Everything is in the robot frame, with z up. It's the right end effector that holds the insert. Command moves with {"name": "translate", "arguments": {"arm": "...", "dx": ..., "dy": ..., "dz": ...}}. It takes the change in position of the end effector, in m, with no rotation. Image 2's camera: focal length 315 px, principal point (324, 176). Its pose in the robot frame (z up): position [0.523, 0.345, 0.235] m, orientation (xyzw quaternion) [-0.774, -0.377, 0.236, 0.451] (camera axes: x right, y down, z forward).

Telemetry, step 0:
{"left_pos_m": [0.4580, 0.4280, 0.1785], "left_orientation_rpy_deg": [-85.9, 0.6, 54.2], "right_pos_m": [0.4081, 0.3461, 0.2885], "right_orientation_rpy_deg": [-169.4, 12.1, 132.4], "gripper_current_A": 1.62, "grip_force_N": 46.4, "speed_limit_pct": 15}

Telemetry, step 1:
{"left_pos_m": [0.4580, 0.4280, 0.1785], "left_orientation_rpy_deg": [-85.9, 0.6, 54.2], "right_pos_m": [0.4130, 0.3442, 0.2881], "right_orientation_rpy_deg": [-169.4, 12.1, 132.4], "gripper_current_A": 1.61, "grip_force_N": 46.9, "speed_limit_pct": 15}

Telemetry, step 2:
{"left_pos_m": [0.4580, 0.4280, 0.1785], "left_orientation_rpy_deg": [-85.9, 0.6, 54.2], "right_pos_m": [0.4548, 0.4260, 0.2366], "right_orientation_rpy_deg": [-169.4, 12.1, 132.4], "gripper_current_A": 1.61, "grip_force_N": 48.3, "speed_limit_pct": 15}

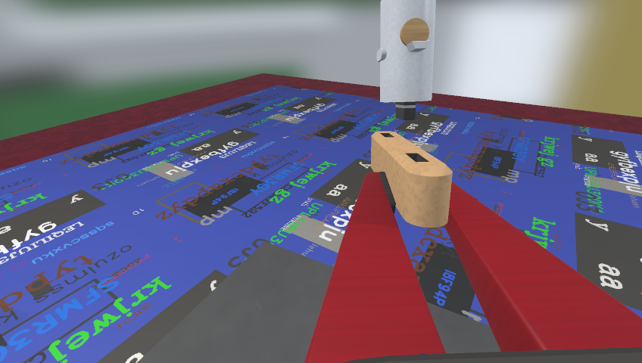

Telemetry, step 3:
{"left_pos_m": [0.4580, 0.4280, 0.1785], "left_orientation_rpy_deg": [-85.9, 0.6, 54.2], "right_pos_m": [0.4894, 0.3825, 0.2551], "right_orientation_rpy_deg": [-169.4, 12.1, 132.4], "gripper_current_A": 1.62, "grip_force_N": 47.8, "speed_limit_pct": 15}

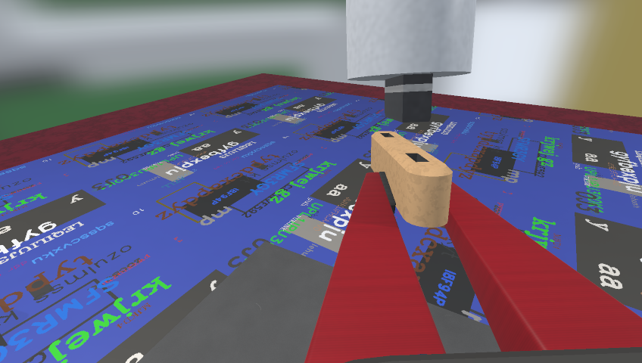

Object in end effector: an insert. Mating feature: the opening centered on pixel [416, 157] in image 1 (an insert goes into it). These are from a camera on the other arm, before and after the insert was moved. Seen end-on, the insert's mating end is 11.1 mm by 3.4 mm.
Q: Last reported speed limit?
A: 15%
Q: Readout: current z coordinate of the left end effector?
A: 0.1785 m
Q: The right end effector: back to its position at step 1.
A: {"name": "translate", "arguments": {"arm": "right", "dx": -0.0764, "dy": -0.0383, "dz": 0.0330}}
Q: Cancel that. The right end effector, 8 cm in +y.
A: {"name": "translate", "arguments": {"arm": "right", "dx": 0.0000, "dy": 0.0800, "dz": 0.0000}}
